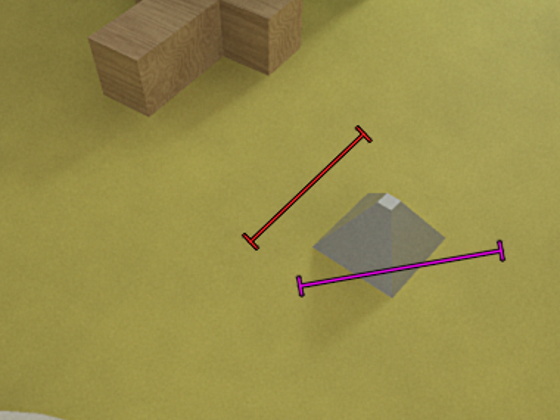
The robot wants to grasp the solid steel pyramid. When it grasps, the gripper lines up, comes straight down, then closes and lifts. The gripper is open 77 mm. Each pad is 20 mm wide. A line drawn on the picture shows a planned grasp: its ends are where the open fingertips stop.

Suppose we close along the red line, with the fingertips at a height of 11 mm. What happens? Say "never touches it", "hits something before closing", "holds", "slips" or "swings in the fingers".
never touches it
